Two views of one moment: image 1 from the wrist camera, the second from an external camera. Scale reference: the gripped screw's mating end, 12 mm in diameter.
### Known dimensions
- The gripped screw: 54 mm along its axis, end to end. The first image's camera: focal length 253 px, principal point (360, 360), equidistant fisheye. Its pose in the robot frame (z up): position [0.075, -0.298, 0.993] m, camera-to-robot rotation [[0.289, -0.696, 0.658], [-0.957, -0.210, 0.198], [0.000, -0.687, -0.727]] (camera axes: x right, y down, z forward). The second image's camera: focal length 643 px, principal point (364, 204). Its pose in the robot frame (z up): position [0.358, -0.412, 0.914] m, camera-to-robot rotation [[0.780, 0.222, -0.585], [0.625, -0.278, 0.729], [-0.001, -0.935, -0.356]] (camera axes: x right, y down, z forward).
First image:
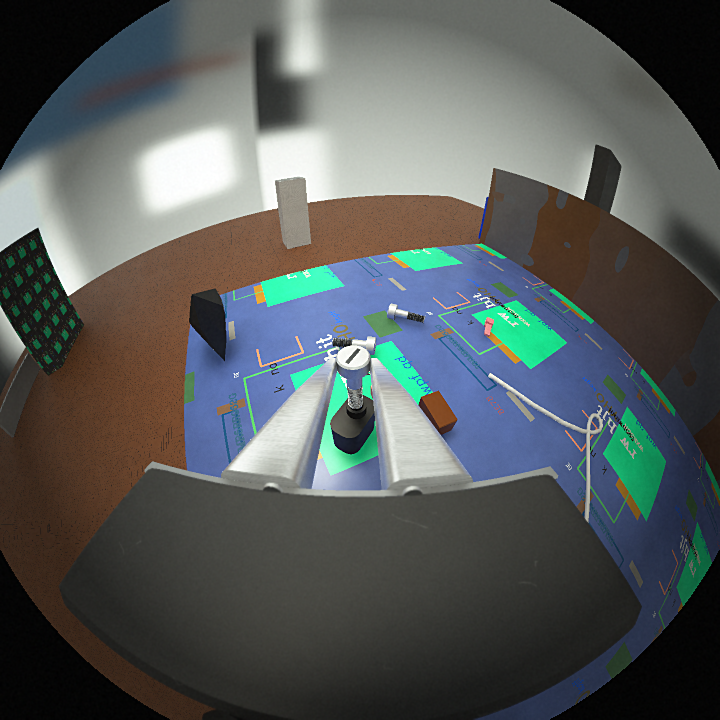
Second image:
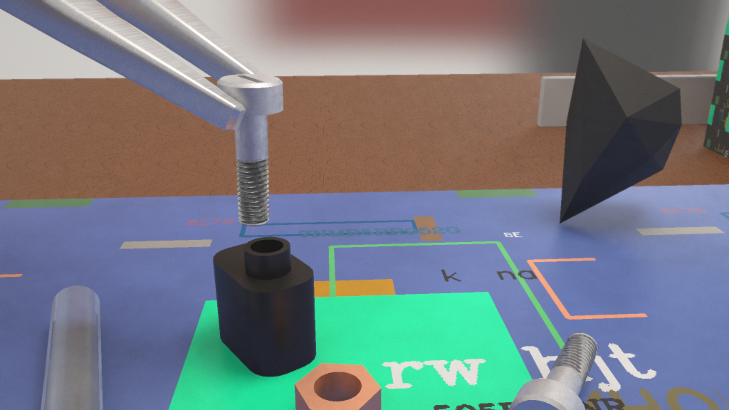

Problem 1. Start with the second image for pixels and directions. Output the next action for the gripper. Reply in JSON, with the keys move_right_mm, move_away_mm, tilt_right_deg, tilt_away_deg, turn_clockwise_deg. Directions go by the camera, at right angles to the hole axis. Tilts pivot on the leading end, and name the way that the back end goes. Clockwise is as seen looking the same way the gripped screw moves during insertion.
{"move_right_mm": 4.3, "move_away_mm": -3.0, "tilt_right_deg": -2, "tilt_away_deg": 0, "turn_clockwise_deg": 0}
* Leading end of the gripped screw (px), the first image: (355, 403)
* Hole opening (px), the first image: (356, 404)
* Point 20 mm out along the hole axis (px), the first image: (356, 390)
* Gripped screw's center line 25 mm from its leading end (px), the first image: (354, 384)
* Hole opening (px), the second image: (267, 246)
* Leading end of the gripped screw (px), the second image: (253, 220)
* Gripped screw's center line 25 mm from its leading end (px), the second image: (252, 157)
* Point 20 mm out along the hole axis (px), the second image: (264, 196)
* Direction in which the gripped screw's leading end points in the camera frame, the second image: [-0.03, 0.94, 0.35]
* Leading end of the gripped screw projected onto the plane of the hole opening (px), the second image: (255, 243)
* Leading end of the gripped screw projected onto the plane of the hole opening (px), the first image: (355, 409)

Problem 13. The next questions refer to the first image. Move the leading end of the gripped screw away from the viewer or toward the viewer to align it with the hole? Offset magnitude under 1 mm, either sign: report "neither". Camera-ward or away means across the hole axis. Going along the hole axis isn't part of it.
Away

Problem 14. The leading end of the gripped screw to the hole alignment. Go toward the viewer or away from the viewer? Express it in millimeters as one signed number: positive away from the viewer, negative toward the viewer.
5.3
